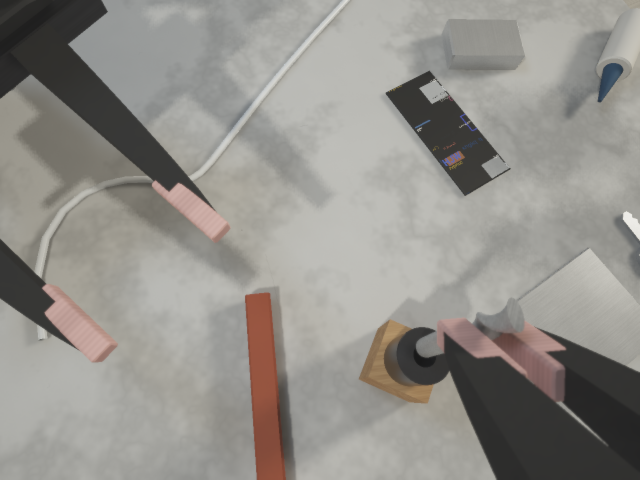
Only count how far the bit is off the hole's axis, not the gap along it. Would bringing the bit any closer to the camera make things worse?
Yes
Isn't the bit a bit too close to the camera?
Yes
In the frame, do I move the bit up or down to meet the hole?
down
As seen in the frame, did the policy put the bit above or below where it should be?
Above
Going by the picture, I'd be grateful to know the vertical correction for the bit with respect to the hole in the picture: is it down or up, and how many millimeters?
Down, 2.8 mm
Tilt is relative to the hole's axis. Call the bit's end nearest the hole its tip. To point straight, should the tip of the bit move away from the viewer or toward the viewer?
toward
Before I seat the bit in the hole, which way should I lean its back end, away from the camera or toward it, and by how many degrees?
Away from the camera, by 3 degrees.
